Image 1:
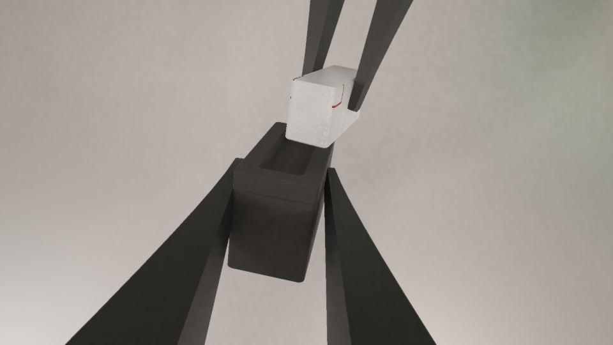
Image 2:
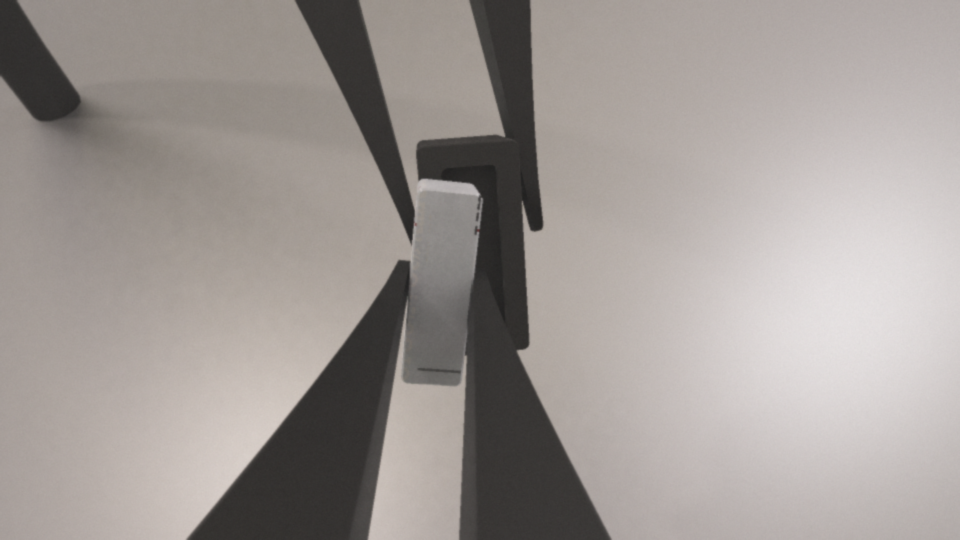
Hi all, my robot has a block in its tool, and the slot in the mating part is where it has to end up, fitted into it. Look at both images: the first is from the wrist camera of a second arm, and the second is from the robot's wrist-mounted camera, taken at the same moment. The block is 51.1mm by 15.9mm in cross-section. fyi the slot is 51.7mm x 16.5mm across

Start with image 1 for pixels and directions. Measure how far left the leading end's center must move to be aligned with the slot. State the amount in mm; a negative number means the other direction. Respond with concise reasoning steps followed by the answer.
Leading end at [326, 126], slot at [293, 148]
Gap along the axis ≈ 10.7 mm
Pushed straight in, it lands at [322, 151]
Its miss has a component of 28.8 px right
Scale that way ≈ 2.45 px/mm
Offset = 28.8 / 2.45 = 11.8 mm
Answer: 11.8

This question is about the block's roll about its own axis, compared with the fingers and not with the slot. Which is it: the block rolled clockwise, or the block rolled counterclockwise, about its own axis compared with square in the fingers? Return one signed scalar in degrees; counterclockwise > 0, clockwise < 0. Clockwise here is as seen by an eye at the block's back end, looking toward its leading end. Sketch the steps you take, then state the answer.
Across its leading end, its midline runs from [308, 122] to [344, 131]
Square in the fingers, that would run from [308, 122] to [344, 131]
So it's rolled about 0°
Answer: 0

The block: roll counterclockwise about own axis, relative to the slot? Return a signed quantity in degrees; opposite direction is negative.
-11
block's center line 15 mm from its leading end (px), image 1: [332, 89]
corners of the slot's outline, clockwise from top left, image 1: [286, 127], [321, 133], [303, 176], [257, 167]
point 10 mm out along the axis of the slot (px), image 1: [296, 124]
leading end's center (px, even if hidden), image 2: [438, 271]
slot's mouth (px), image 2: [475, 253]
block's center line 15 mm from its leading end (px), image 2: [439, 285]
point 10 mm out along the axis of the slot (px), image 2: [478, 261]
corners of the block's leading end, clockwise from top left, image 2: [419, 180], [474, 185], [455, 355], [404, 352]
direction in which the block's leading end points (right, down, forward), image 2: [-0.09, -0.25, 0.96]
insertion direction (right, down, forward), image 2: [-0.09, -0.25, 0.96]
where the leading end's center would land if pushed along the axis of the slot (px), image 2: [437, 262]
